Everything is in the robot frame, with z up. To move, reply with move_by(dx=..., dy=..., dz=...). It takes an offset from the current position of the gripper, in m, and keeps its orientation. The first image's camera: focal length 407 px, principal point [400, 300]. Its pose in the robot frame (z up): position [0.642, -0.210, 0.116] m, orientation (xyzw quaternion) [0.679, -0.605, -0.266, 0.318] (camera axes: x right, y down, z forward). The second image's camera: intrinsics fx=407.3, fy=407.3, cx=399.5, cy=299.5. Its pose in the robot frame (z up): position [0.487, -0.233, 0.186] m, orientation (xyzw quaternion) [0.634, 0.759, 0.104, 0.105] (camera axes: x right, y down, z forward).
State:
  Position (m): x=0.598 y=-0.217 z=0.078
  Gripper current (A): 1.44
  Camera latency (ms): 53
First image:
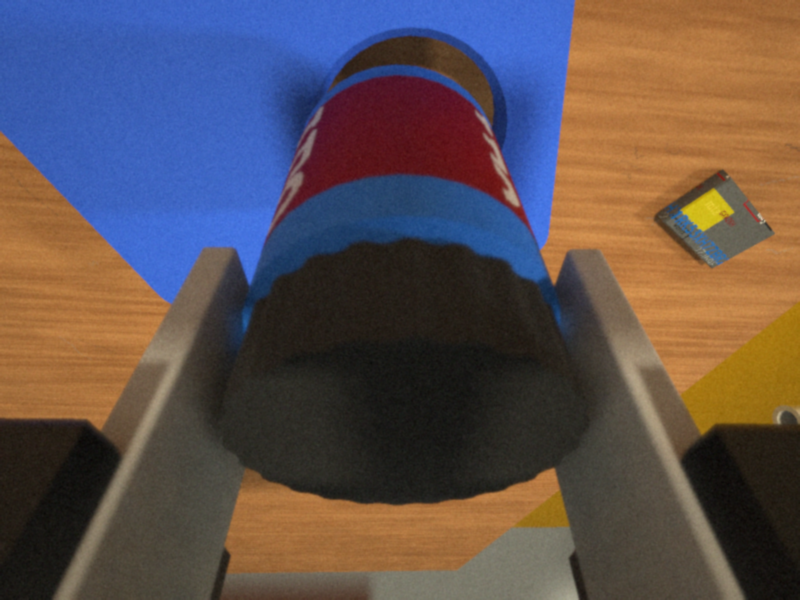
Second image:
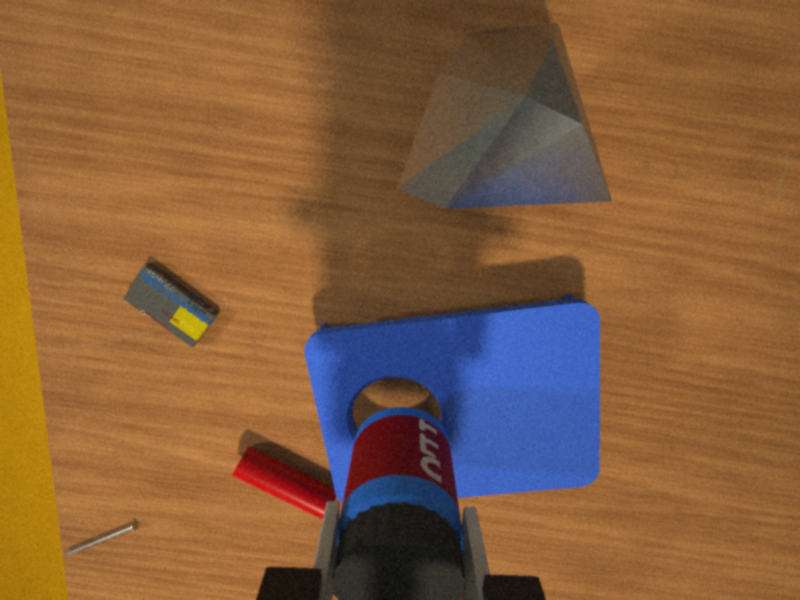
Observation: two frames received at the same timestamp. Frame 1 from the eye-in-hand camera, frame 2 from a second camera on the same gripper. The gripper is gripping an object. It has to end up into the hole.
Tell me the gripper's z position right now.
0.078 m

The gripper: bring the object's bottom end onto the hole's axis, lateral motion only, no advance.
move_by(dx=-0.001, dy=-0.003, dz=0.000)

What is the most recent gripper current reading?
1.44 A
